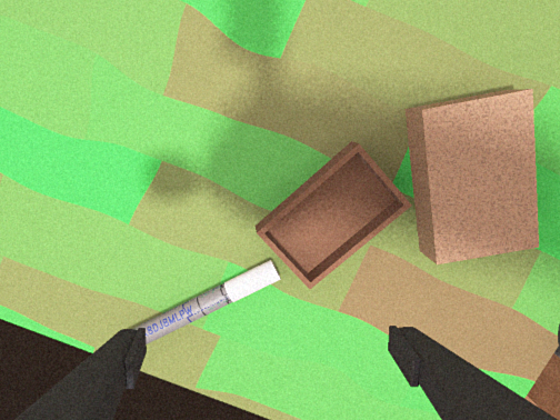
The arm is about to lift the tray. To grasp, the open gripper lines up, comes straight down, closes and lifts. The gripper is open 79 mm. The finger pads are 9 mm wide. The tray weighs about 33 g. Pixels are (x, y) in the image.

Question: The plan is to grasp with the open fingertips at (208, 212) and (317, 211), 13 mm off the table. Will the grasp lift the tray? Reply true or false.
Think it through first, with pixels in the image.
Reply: Way in: clear.
The fingers overlap it by 7 mm from their tips.
Width at the pads: 15 mm
Once gripped, the pads press on it head-on.
Weight: about 33 g
Center of mass: (329, 215), 37 mm horizontally from the middle of where it's gripped
The pads can hold that.
Answer: true
